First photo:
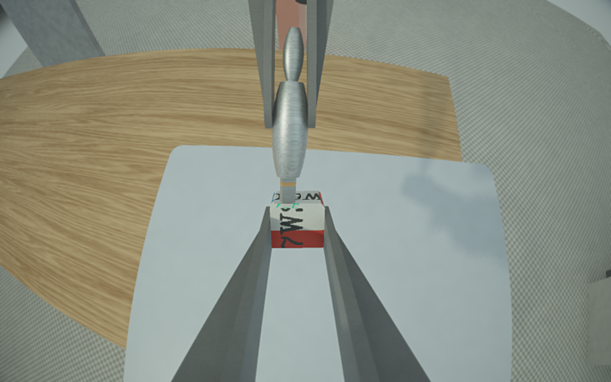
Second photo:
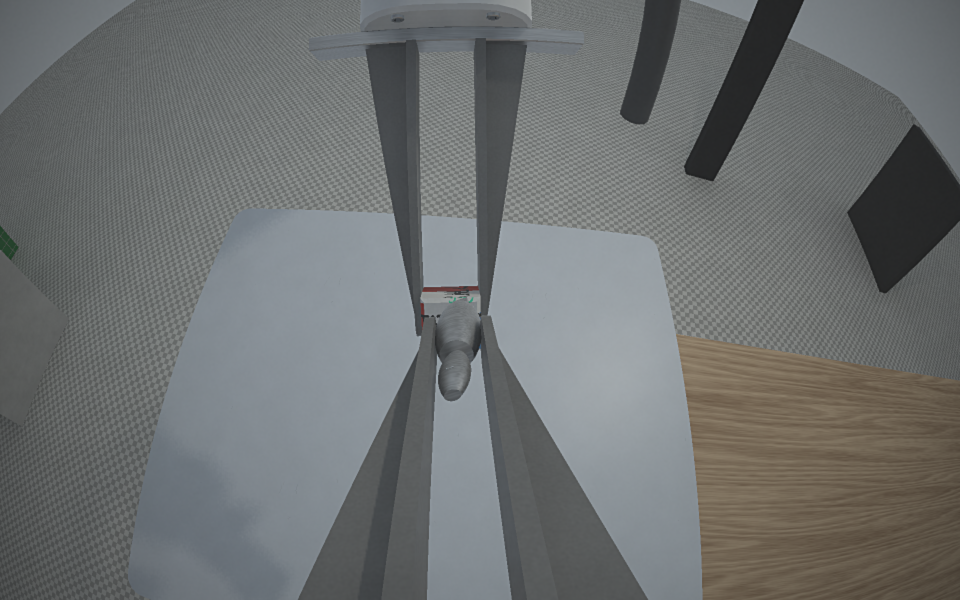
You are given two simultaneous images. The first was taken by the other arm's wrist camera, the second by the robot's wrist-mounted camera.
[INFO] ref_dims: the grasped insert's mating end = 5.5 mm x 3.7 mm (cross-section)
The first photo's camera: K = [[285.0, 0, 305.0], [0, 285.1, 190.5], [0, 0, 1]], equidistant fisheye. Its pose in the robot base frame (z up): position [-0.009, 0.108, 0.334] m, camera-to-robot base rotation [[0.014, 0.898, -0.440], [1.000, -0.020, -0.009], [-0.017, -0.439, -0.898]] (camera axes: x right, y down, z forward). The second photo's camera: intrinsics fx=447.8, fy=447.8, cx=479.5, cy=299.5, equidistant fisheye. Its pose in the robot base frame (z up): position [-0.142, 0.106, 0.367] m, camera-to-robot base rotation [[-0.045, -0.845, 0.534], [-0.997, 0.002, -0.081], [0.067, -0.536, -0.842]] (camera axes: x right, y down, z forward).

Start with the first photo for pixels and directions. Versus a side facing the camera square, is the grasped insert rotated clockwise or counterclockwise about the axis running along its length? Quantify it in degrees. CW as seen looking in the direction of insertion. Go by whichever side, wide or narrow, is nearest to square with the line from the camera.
Unclear from this view: probably between 2 degrees counterclockwise and 37 degrees counterclockwise. I'd look again from closer, or from another side.
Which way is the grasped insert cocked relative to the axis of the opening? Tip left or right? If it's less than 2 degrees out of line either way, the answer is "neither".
Left
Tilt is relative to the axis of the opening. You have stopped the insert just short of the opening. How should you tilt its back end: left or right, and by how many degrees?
Left, 3°
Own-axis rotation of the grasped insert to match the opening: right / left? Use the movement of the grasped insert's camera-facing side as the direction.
Left
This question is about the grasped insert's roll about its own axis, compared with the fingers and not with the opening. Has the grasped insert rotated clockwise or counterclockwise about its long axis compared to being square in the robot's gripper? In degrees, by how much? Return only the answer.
19 degrees counterclockwise
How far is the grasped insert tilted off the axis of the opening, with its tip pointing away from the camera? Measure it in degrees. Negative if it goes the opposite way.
-1
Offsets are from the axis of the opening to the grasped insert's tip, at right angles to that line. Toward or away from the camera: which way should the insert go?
Away from the camera
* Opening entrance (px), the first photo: (293, 195)
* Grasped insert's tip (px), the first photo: (287, 201)
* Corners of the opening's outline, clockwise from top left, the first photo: (286, 194), (300, 194), (301, 197), (286, 197)
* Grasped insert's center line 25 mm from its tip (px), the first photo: (289, 139)
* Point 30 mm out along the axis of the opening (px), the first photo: (293, 127)
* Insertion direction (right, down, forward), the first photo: [0.00, 0.96, 0.29]
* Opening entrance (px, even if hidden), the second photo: (455, 328)
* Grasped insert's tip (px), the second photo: (461, 303)
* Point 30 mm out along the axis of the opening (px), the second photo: (455, 359)
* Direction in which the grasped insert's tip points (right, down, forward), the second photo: [-0.01, -0.28, 0.96]
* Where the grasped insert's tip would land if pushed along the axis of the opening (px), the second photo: (461, 303)
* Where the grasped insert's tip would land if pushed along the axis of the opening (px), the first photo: (287, 203)
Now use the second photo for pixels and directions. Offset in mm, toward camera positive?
10 mm
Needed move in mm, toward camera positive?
-10 mm
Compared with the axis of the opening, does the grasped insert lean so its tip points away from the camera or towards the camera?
Towards
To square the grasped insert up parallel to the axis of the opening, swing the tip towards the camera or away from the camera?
Away
